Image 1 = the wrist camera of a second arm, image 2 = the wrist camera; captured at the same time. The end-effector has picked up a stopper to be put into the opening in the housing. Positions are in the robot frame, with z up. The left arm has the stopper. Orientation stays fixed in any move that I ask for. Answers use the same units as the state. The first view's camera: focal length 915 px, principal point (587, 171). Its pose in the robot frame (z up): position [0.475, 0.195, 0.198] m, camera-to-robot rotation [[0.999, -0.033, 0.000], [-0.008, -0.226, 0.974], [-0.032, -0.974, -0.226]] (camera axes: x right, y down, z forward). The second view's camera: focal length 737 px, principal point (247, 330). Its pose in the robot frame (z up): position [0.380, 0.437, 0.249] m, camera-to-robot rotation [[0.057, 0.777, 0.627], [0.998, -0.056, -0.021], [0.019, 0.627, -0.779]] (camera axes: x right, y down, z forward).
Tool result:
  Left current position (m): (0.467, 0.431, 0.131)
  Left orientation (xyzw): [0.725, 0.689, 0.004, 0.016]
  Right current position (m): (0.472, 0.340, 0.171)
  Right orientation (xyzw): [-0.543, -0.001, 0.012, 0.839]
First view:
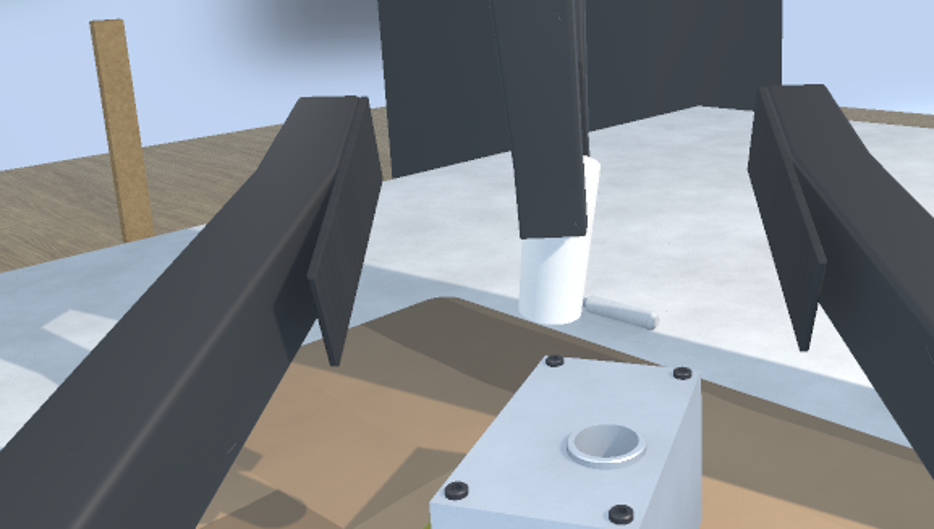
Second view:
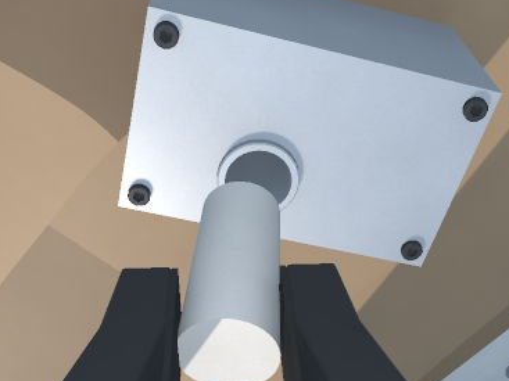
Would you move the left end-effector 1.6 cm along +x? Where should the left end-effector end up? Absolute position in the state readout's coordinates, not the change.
(0.483, 0.431, 0.131)
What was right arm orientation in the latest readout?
[-0.543, -0.001, 0.012, 0.839]
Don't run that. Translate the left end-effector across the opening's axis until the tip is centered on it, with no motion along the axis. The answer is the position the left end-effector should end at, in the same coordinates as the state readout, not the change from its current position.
(0.482, 0.435, 0.131)
